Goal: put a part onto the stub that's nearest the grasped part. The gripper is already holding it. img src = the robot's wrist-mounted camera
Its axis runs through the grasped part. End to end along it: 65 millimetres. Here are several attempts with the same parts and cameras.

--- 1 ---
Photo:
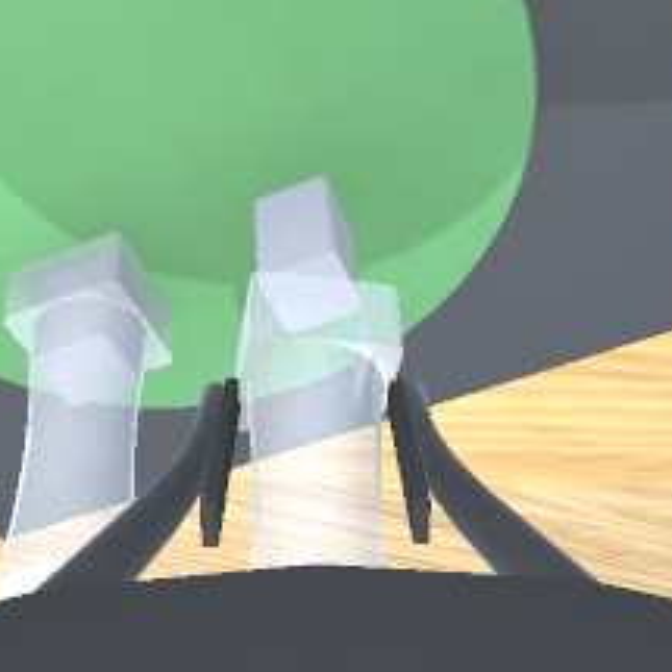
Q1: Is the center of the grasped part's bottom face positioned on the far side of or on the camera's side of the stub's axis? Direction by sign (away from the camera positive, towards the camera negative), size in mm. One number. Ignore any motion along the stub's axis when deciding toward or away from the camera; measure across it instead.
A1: -2
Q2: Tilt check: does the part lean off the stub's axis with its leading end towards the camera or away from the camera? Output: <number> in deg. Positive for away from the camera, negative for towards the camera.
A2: -1

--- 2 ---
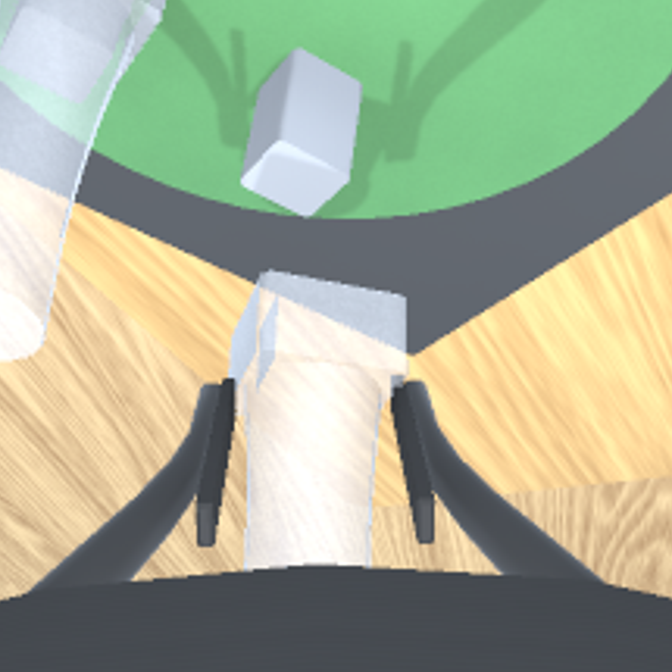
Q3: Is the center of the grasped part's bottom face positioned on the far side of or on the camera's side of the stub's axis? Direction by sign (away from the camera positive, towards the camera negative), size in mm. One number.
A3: +3
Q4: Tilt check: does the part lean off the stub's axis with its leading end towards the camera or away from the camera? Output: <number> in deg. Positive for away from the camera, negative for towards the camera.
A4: -2

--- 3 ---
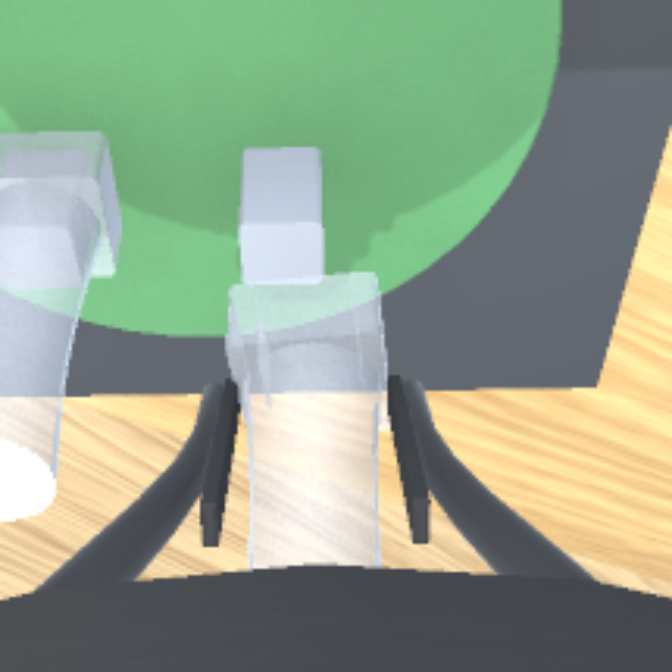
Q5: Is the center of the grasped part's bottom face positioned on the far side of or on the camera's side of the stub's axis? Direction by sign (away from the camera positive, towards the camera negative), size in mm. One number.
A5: 0
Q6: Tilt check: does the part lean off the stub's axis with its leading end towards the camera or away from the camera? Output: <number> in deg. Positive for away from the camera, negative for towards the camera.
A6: 0

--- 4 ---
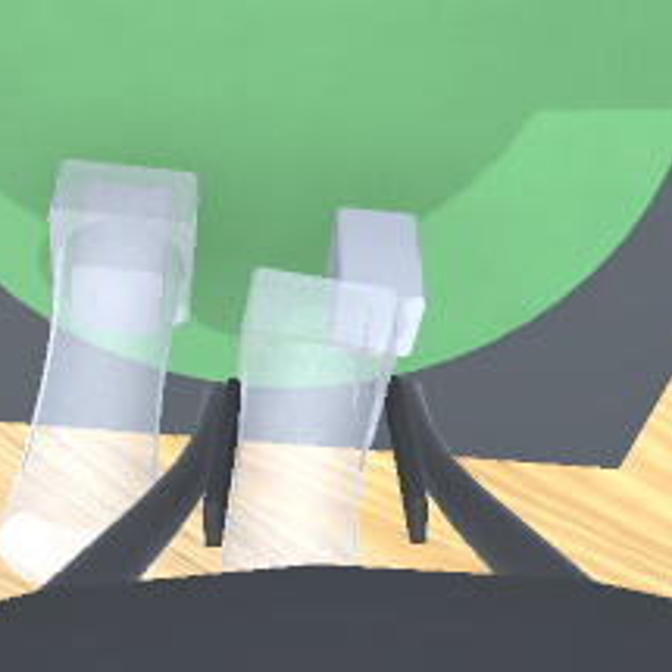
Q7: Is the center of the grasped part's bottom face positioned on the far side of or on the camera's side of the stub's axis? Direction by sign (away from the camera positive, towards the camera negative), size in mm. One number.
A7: -4
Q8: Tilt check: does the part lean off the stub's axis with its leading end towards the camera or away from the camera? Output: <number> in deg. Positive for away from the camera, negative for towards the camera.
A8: +1

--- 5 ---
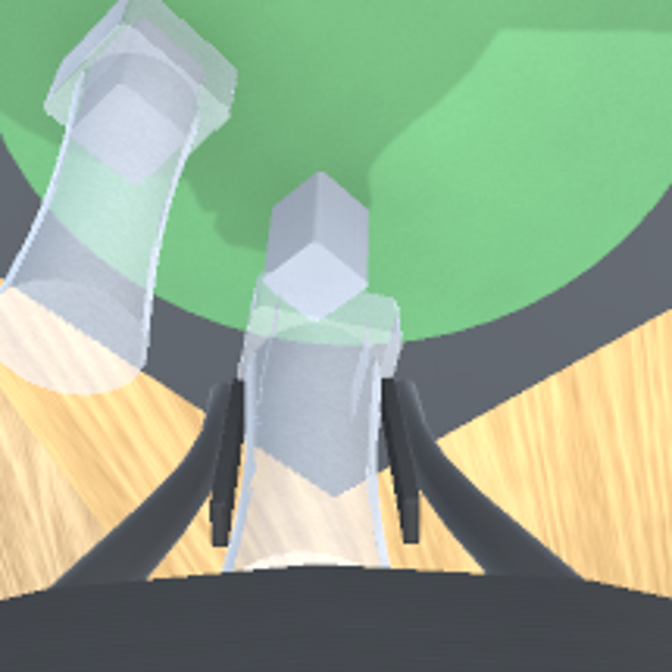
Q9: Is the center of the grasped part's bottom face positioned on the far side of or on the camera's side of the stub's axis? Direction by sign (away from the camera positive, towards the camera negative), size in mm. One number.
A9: -4
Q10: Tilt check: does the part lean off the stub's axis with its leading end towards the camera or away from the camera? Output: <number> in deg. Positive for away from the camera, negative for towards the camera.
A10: +18

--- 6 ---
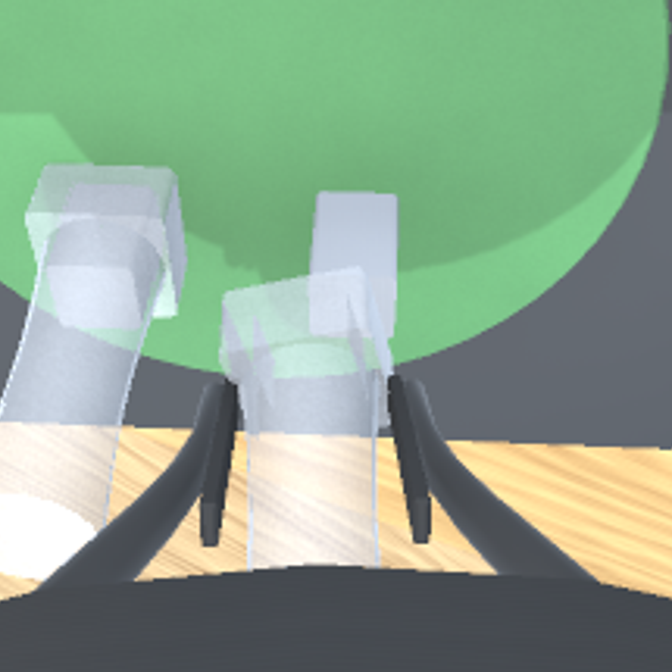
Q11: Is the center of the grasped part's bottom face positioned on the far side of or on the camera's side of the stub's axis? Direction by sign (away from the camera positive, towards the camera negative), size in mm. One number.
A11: +1
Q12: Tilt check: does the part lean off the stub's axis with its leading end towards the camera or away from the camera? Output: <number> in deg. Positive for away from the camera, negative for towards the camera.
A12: 0
